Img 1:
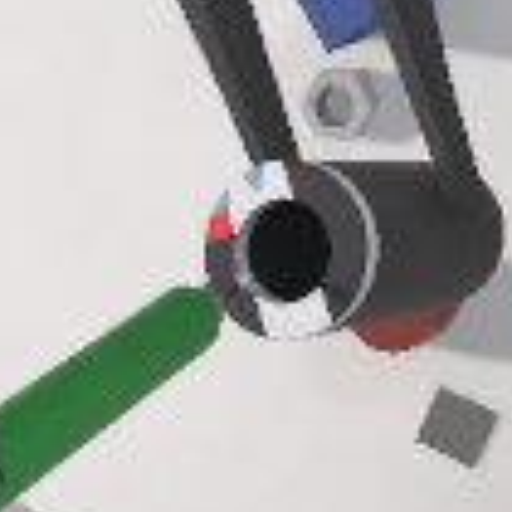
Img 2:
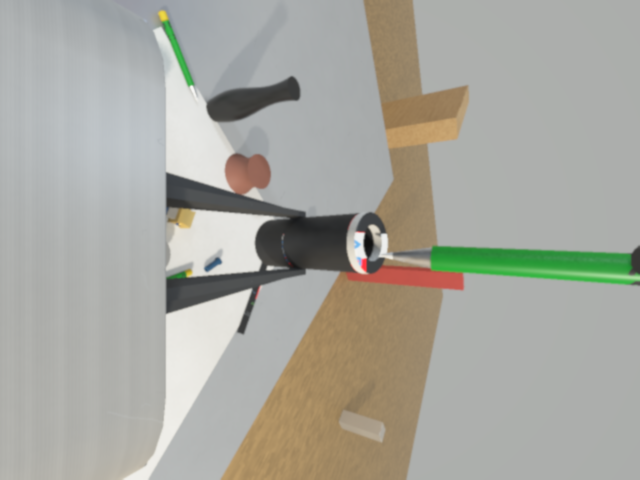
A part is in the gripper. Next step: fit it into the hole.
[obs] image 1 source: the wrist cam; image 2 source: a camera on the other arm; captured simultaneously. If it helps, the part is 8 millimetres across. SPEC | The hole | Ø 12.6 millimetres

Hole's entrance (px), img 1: (281, 251)
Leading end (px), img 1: (247, 276)
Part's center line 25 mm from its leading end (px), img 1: (155, 343)
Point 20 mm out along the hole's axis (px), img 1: (204, 260)
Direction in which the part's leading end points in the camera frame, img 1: [0.51, -0.41, 0.76]
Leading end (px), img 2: (381, 255)
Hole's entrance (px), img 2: (372, 243)
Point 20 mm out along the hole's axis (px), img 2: (429, 243)
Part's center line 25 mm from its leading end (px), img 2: (460, 259)
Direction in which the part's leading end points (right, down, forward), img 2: [-0.89, -0.04, 0.46]
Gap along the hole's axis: 2.4 mm
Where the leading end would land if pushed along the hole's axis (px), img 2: (375, 254)
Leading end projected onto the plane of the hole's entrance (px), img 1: (255, 275)
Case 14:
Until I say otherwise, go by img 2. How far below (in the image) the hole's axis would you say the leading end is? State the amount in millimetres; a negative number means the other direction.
4.1
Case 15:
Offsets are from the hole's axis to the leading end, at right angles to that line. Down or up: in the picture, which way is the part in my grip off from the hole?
down
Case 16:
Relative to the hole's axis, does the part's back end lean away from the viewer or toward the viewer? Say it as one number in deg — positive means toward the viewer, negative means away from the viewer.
-13
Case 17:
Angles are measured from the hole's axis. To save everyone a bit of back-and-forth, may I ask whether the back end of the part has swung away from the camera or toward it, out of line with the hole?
Away
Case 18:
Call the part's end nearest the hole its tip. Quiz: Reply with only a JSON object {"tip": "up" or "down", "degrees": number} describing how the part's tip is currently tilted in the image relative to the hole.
{"tip": "up", "degrees": 2}
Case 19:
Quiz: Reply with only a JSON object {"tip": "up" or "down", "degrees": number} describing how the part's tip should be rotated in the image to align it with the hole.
{"tip": "down", "degrees": 2}
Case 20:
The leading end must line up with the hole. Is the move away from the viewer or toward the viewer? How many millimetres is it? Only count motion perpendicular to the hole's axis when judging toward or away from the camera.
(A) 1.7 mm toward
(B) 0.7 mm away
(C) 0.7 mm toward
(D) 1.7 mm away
A
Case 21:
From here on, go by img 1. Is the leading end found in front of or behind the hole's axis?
Behind
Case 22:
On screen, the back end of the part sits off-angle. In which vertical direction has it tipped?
Down
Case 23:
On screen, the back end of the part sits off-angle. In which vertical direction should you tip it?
Up
